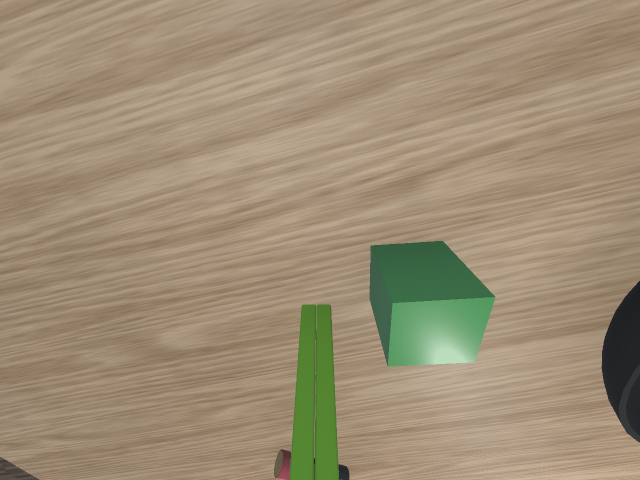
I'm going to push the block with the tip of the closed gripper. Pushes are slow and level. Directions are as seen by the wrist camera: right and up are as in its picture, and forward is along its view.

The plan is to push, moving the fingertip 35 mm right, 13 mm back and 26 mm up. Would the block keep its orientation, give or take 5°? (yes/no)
no

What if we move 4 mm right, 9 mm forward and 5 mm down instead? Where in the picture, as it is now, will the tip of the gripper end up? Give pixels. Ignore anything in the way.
[322, 319]

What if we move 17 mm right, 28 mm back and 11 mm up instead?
[356, 308]

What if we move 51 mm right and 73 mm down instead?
[413, 454]
